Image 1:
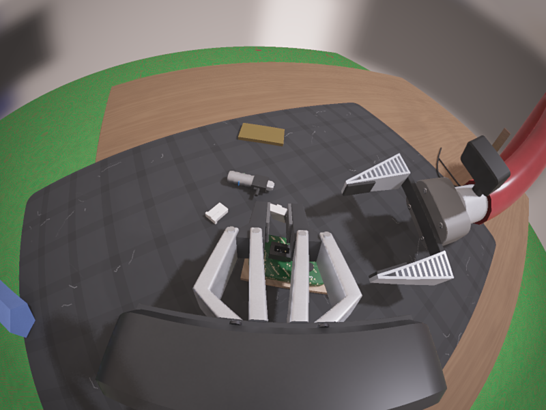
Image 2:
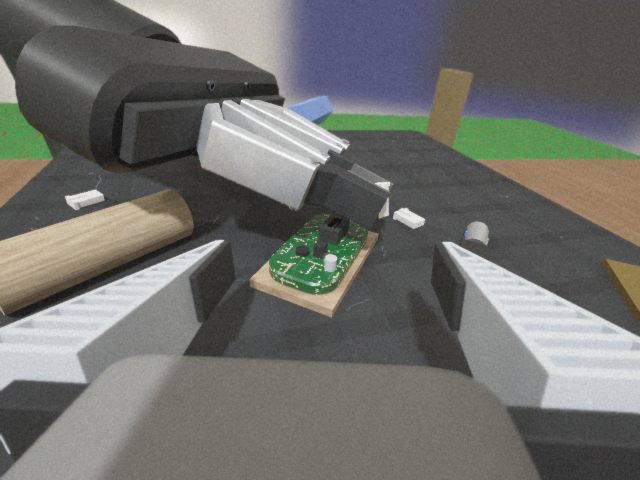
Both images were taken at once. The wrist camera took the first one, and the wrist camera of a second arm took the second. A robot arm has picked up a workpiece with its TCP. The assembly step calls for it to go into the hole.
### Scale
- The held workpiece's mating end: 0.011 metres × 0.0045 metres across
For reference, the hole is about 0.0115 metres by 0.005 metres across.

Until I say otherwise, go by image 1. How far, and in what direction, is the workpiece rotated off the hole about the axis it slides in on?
15 degrees clockwise

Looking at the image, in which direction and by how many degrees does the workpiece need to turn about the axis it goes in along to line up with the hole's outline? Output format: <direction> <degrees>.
counterclockwise 15

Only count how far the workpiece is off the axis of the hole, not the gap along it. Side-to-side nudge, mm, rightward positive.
9.3 mm

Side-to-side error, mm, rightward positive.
-9.3 mm

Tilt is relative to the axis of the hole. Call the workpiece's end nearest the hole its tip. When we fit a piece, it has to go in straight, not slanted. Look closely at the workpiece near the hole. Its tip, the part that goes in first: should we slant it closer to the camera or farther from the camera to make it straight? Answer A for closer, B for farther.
A

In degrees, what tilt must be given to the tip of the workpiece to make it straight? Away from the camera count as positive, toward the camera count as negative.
-17°

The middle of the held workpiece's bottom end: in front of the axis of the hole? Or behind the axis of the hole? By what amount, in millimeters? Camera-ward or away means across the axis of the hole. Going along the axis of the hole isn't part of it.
behind, 21.0 mm

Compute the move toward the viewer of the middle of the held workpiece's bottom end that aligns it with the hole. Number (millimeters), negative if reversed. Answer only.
21.0

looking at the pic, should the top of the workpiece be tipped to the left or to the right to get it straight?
right

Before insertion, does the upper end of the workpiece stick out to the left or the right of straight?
left

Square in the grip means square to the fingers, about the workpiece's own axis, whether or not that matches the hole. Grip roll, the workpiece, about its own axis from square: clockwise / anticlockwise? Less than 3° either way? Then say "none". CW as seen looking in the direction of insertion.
clockwise
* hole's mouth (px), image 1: (281, 249)
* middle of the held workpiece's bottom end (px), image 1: (279, 218)
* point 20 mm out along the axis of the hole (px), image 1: (287, 236)
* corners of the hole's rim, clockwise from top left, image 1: (274, 245), (289, 248), (289, 254), (273, 251)
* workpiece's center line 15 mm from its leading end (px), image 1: (277, 210)
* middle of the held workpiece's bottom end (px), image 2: (380, 217)
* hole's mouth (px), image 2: (335, 222)
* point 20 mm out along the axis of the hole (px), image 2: (338, 188)
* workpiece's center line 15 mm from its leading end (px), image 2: (379, 187)
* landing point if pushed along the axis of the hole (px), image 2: (377, 229)
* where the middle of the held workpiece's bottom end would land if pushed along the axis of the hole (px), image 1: (278, 223)
